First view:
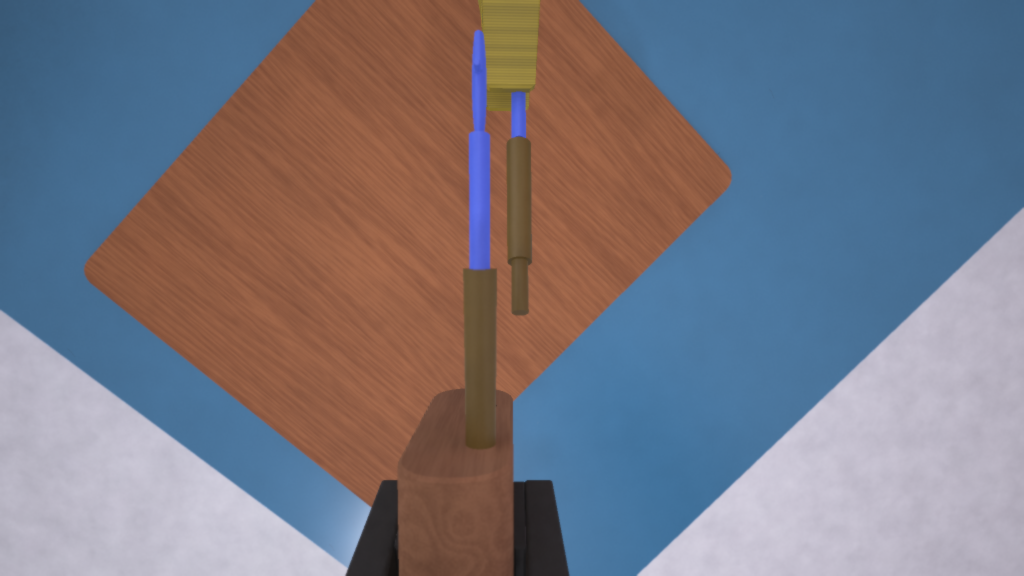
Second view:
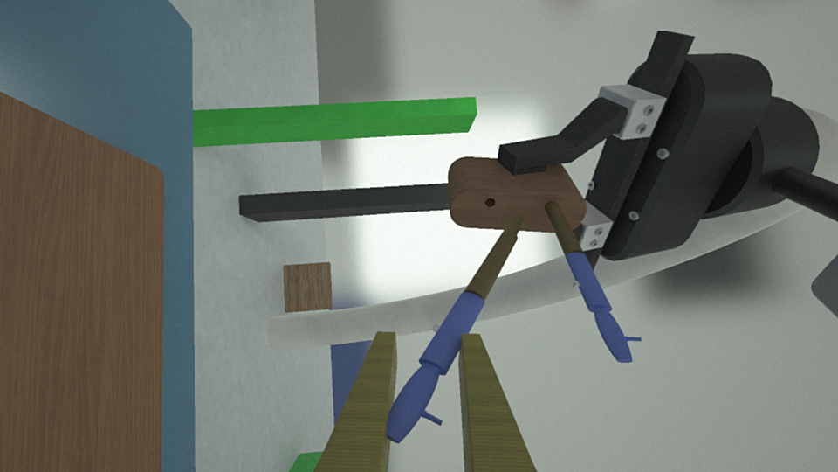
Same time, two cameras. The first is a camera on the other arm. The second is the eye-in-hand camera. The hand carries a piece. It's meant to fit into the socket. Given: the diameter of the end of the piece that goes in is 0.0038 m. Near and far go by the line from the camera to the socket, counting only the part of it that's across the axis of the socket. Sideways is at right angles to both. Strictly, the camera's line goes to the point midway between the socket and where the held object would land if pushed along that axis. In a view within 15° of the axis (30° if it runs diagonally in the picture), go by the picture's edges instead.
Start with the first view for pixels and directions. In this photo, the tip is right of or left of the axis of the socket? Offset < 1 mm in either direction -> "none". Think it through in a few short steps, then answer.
Tip at (520, 312), socket at (487, 405)
Gap along the axis ≈ 22.4 mm
Pushed straight in, it lands at (520, 413)
Its miss has a component of 32.9 px right
Scale that way ≈ 4.41 px/mm
Offset = 32.9 / 4.41 = 7.5 mm
So: right
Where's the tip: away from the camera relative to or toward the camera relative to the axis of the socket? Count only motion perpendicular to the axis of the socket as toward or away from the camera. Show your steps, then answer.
The first view: tip at (520, 312), socket at (487, 405)
The second view: tip at (520, 218), socket at (490, 202)
Let g be the gap along the axis, d the offset away from the first view's camera, and s the offset to the right in the first view
s ≈ 7.5 mm
In the first view it looks 19.6 mm out along the axis: 0.96 g + 0.28 d - 0.01 s = 19.6
In the second view it looks 8.8 mm across the axis (right is positive): -0.95 d + 0.32 s = 8.8
Solving: g = 22.5 mm, d = -6.7 mm
So: toward
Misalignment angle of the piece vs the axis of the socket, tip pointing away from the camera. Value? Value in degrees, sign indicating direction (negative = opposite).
-27
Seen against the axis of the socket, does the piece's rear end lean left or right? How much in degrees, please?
0°
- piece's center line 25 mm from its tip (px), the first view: (519, 213)
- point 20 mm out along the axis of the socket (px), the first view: (486, 320)
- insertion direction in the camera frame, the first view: [0.00, 1.00, 0.07]
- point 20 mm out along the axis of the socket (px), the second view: (496, 231)
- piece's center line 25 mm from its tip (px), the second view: (496, 257)
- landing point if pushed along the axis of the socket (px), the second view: (509, 187)
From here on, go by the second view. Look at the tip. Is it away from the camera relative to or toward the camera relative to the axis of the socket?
toward
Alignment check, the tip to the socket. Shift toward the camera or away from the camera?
away
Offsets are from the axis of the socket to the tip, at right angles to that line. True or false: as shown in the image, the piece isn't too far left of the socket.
True
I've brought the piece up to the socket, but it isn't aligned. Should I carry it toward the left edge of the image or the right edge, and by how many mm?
The left edge, 9.1 mm
